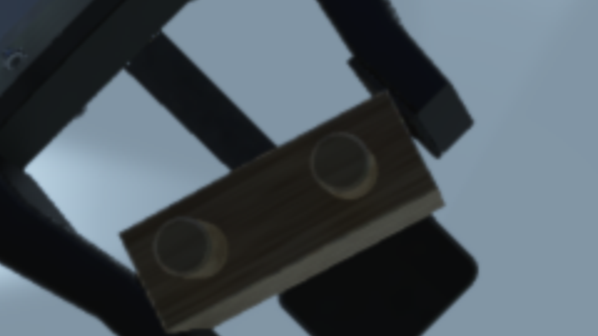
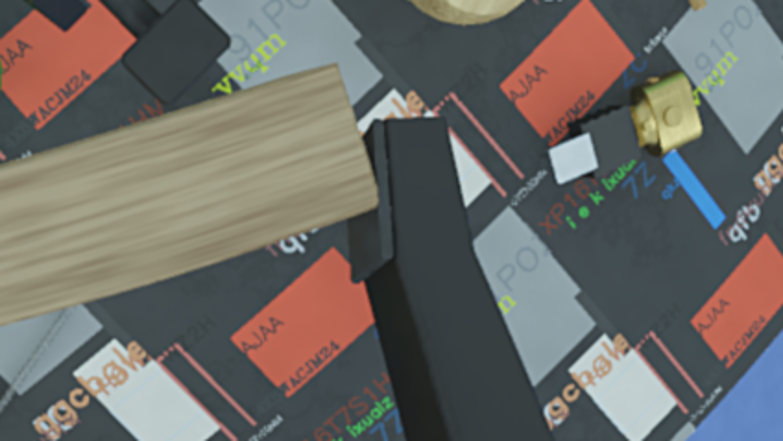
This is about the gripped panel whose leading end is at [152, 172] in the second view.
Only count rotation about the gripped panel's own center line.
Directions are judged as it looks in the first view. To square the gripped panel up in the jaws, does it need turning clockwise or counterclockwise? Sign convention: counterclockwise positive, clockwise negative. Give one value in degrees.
17.5
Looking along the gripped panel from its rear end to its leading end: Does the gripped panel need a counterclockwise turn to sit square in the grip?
no
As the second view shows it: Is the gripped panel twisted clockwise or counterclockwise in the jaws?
counterclockwise
